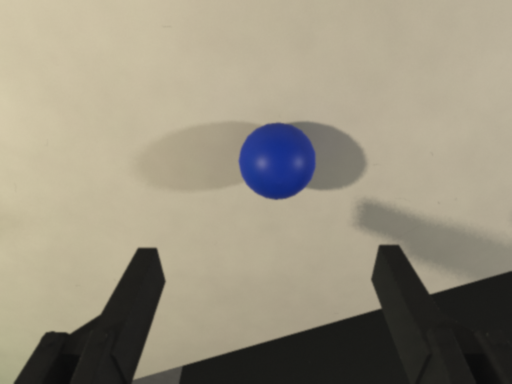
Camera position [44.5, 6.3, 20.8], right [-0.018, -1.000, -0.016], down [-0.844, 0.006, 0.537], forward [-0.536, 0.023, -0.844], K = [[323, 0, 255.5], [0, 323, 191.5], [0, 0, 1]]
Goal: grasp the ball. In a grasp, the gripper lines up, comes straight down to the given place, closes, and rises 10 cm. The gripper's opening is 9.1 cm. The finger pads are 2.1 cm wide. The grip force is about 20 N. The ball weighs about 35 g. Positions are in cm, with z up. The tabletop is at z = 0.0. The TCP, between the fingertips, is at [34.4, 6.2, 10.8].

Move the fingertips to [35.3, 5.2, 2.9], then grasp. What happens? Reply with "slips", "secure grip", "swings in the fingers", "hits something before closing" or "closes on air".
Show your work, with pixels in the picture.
Open fingertips: [207, 163] and [355, 160]
Their height above the table: 2.9 cm
Way in: clear.
The fingers overlap it by 2.0 cm from their tips.
Width at the pads: 4.6 cm
Once gripped, the pads press on it about 10° from head-on.
Weight: about 35 g
Center of mass: [277, 161], 0.2 cm horizontally from the middle of where it's gripped
The pads can hold that.
Answer: secure grip

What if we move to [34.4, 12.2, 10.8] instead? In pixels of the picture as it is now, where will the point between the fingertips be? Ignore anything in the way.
[127, 264]

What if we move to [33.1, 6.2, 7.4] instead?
[266, 237]

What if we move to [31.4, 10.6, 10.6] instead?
[176, 308]
